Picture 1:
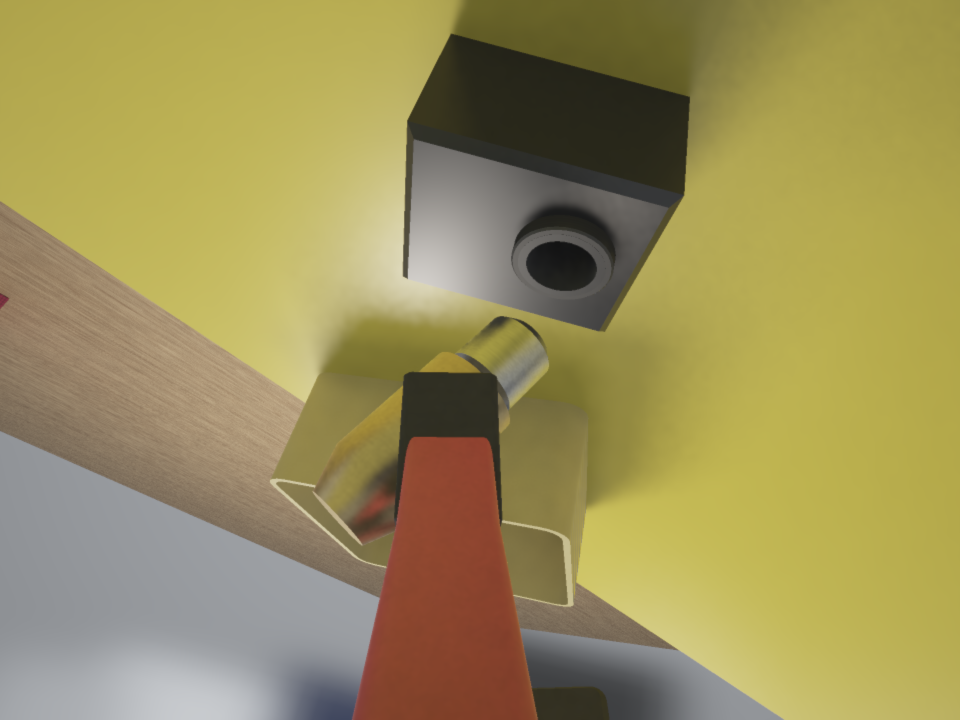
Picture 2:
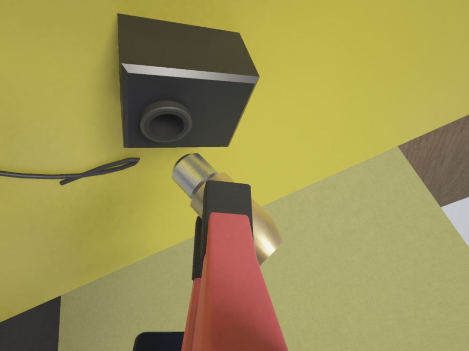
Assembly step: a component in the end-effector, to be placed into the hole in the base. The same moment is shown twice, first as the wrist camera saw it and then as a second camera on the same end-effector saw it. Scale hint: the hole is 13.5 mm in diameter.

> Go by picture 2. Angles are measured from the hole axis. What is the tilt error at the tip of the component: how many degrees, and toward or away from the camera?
3° toward the camera
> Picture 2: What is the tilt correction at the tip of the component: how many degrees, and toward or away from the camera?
3° away from the camera
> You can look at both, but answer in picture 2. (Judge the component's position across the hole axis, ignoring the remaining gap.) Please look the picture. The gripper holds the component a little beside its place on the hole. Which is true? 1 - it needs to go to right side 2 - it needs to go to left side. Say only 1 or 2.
2
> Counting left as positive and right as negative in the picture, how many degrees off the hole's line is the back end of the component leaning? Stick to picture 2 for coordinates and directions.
-29°
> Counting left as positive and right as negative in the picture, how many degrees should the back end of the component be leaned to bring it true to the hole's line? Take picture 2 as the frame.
29°
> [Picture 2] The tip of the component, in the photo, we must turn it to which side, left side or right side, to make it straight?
right
